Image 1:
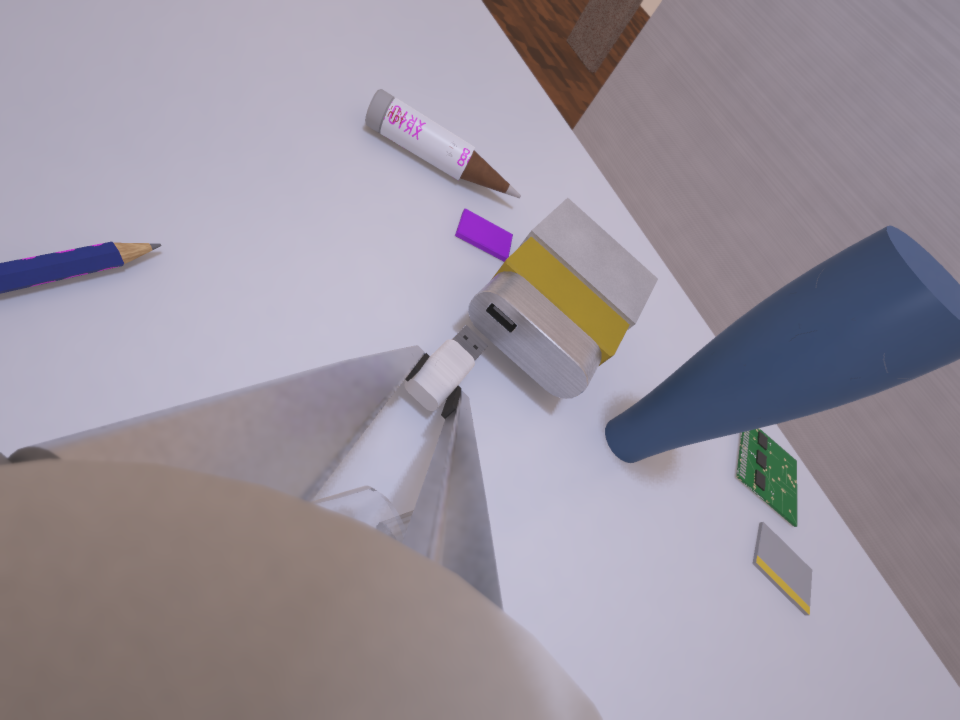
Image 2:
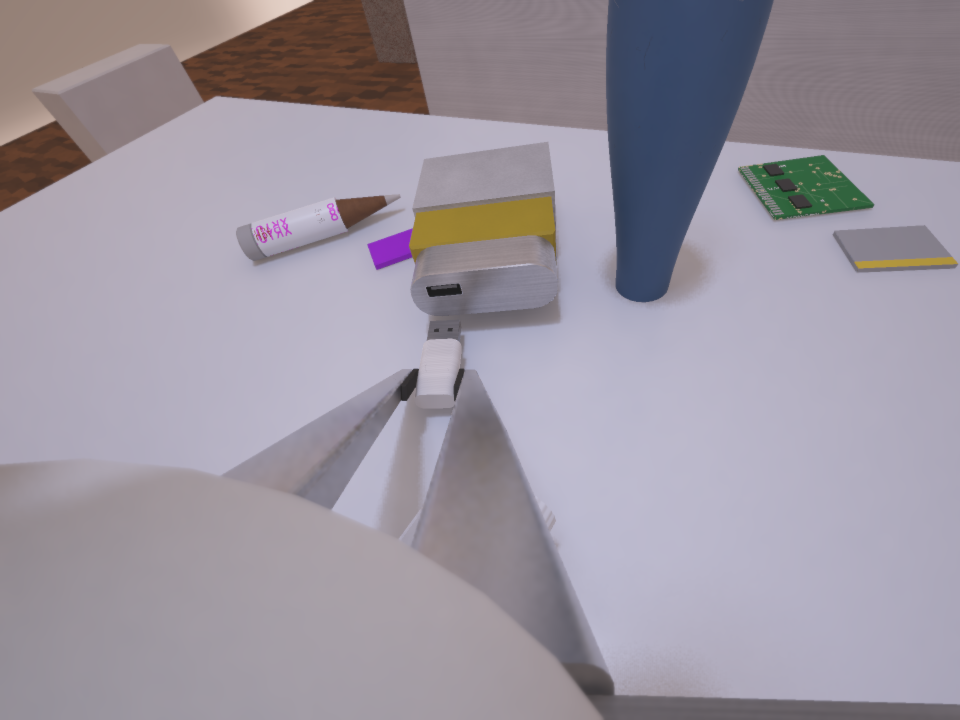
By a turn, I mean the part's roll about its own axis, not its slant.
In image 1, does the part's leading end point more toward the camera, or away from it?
Away

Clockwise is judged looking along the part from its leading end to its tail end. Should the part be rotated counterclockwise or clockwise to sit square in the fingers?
Counterclockwise

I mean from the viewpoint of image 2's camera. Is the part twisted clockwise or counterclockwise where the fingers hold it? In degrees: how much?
Counterclockwise, 5 degrees
